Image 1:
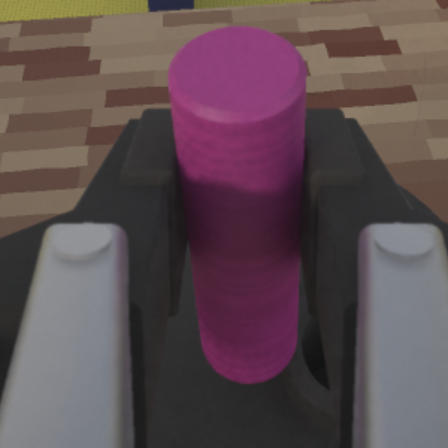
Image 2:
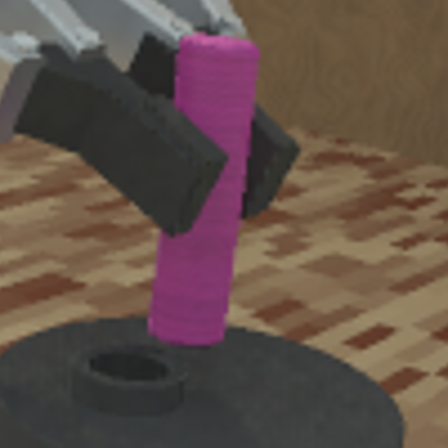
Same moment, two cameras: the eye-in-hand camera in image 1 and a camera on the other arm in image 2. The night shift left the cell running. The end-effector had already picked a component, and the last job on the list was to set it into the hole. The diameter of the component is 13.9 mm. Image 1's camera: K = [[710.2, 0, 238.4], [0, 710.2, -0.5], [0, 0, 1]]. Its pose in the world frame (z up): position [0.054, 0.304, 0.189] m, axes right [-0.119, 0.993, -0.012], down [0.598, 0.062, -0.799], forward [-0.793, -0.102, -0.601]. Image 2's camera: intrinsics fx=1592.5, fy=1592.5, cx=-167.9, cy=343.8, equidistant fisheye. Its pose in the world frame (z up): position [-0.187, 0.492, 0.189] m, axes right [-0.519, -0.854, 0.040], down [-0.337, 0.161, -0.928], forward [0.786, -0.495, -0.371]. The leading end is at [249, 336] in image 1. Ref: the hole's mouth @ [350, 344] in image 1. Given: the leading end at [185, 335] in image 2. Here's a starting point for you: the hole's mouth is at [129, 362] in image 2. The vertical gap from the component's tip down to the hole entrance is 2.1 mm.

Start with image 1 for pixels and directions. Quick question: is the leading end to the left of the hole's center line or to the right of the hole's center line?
Left
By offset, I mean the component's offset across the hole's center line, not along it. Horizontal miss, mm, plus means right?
-14.7 mm
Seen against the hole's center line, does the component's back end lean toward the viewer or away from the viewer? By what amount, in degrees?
Toward, 1°
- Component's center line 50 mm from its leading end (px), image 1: [237, 90]
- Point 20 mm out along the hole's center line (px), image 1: [363, 265]
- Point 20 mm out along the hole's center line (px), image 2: [141, 253]
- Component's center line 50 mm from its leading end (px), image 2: [217, 61]
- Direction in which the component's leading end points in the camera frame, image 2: [-0.05, 0.94, 0.35]
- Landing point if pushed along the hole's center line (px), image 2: [184, 346]
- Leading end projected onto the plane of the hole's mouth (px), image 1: [249, 343]
